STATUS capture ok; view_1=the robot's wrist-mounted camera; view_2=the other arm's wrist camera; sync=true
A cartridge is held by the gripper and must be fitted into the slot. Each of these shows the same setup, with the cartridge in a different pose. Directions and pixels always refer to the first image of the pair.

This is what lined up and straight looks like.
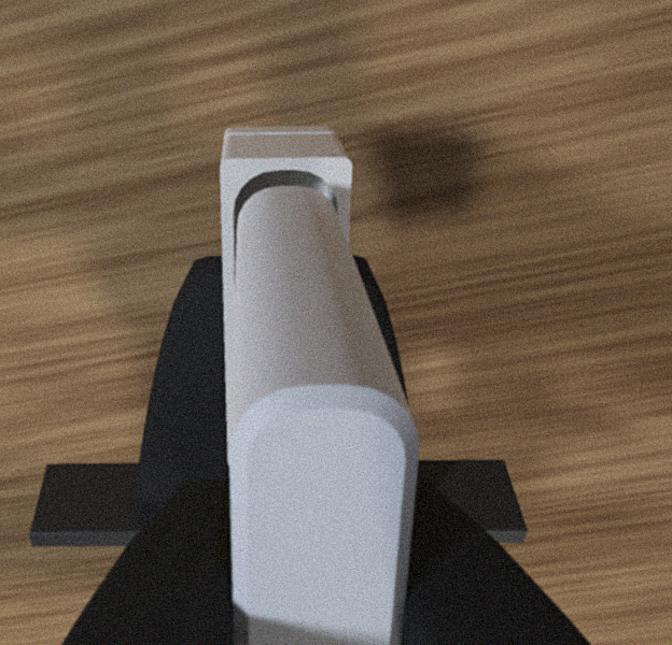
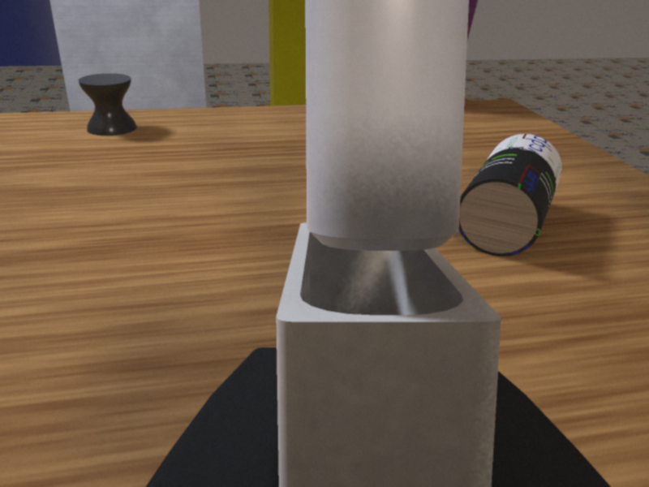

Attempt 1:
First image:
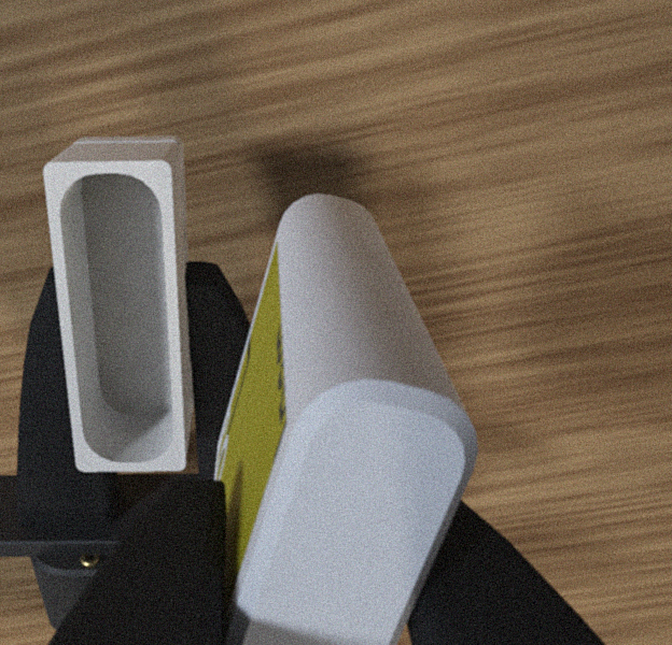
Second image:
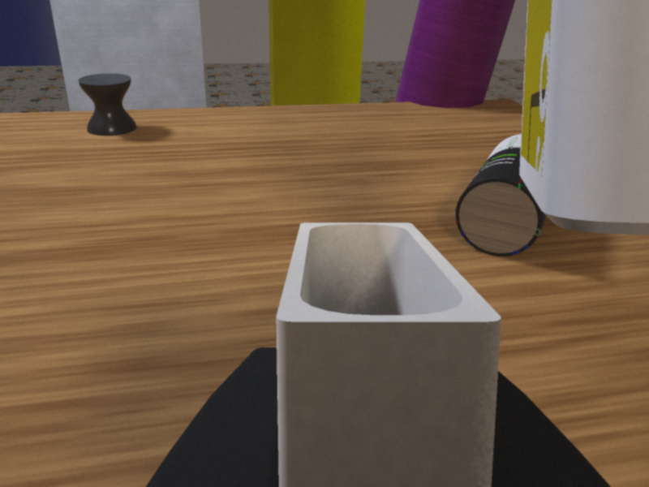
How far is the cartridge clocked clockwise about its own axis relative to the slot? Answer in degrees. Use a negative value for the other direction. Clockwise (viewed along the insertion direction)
15

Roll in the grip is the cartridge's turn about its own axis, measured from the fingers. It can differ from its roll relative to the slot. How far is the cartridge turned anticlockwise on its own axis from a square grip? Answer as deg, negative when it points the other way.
-15

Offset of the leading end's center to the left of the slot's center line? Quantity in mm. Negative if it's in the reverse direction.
-30.5

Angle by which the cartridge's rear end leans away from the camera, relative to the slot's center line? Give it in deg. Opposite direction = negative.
1
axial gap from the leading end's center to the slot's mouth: 8.1 mm
